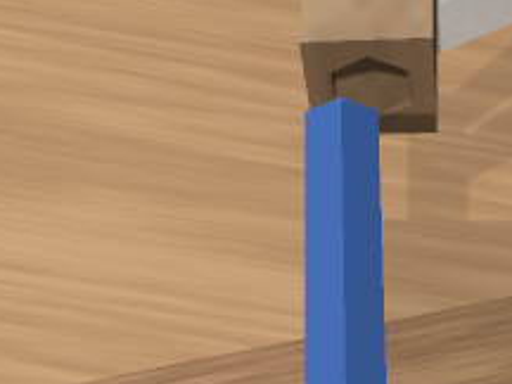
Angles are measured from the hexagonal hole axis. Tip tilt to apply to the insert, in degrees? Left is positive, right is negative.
-2°

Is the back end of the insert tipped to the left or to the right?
right

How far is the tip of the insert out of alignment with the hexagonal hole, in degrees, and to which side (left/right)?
2 degrees, left

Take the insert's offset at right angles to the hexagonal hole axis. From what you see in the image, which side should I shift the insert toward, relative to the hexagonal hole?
The right

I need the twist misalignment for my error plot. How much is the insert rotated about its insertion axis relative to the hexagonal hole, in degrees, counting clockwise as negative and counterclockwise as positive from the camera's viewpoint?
-5°

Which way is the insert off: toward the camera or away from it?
Toward the camera, 1.4 mm.

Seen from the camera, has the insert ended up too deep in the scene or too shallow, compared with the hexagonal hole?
Too shallow
